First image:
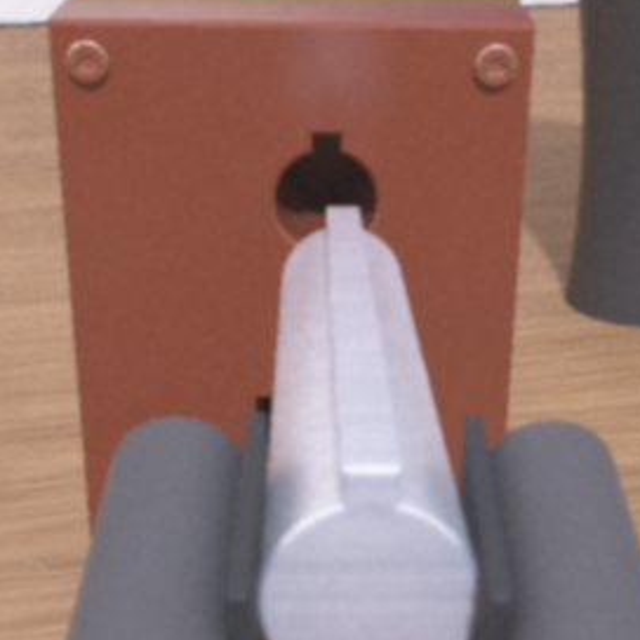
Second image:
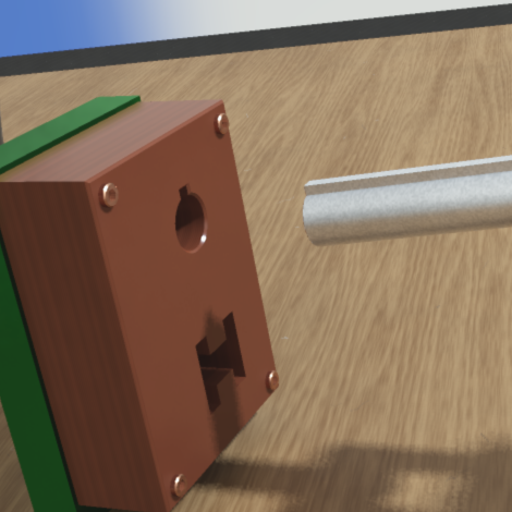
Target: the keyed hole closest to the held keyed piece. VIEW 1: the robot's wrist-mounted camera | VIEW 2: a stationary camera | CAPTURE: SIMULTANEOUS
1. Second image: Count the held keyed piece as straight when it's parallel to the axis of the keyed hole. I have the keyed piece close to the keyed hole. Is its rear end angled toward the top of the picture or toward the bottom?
Top

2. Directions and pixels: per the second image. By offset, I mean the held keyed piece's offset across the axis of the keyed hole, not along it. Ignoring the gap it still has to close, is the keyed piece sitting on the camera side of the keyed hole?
No

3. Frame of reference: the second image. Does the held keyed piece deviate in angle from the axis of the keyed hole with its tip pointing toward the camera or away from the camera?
Away

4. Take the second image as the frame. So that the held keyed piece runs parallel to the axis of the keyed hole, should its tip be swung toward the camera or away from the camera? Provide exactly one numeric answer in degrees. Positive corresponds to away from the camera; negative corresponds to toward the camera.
-2.2

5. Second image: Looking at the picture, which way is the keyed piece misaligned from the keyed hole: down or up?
Up

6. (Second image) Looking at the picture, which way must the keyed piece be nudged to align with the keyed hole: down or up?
Down
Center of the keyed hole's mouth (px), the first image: [325, 202]
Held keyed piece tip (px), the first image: [341, 284]
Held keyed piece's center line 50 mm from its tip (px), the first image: [353, 421]
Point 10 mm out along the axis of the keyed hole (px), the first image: [326, 224]
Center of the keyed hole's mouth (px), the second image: [191, 222]
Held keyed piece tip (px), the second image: [315, 218]
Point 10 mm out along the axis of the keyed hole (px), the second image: [224, 223]
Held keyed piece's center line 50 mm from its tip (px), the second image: [497, 198]
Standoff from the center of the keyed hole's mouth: 36.1 mm
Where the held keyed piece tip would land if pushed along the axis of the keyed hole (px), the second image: [194, 217]
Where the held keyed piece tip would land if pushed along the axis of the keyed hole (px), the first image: [338, 197]

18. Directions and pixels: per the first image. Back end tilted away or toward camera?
toward

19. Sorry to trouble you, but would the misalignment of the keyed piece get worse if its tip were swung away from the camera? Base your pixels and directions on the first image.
Yes
